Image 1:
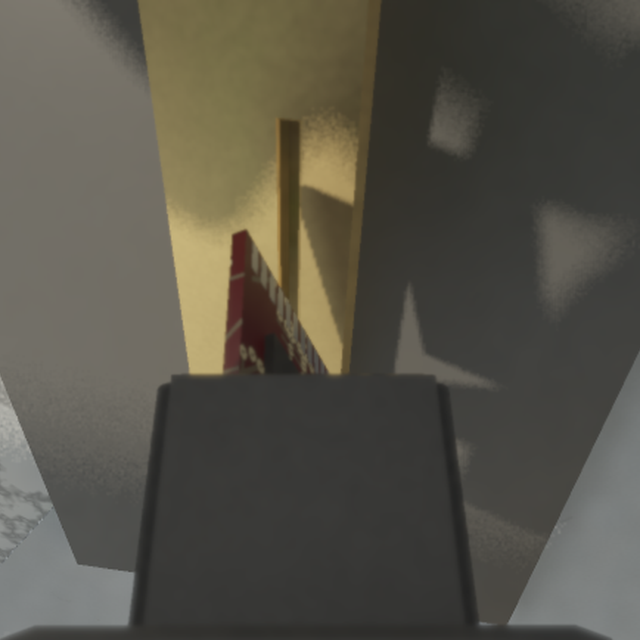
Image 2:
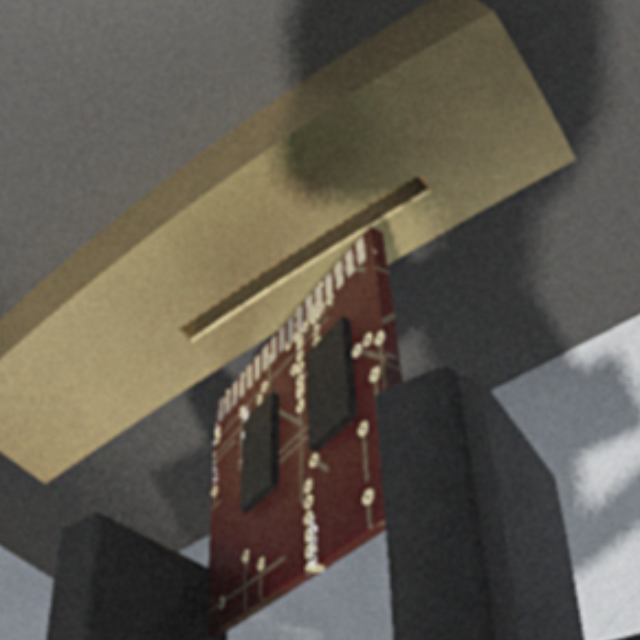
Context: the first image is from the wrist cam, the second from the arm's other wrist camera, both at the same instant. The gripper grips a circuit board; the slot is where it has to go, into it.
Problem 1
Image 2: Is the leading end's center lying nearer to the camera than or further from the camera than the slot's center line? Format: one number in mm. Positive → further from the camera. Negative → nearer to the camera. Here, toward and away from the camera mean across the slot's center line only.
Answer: 5.2
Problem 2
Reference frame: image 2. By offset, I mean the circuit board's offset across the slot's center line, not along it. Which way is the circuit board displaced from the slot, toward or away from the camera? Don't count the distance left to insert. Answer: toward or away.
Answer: away
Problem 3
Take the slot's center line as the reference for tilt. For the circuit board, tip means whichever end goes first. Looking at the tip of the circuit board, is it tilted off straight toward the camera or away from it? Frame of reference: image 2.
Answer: Toward
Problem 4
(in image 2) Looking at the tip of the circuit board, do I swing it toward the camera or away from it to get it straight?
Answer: Away
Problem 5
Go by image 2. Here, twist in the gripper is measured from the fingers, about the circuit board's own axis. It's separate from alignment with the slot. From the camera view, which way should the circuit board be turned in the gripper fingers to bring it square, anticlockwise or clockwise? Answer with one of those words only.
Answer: clockwise
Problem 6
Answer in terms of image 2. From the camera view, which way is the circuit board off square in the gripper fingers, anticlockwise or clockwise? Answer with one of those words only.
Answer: anticlockwise
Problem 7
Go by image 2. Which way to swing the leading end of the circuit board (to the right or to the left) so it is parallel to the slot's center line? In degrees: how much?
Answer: left, 1.8°
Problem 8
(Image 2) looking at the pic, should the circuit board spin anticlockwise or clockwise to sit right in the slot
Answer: clockwise
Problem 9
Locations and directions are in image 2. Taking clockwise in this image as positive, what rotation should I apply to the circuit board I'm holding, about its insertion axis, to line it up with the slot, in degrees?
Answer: +23.2°
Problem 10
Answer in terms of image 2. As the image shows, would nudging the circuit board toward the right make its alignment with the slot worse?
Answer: No
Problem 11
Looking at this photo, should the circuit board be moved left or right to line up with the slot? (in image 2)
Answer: It should be moved right.
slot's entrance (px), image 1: x=289, y=282
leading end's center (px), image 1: x=308, y=348
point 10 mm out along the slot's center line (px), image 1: x=273, y=334
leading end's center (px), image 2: x=289, y=326
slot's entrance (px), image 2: x=297, y=261
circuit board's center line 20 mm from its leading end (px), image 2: x=290, y=468
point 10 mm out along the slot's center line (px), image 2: x=301, y=304
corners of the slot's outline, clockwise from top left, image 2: x=181, y=329, x=419, y=176, x=428, y=190, x=191, y=339
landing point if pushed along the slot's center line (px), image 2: x=287, y=296
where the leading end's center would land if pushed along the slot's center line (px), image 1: x=316, y=314
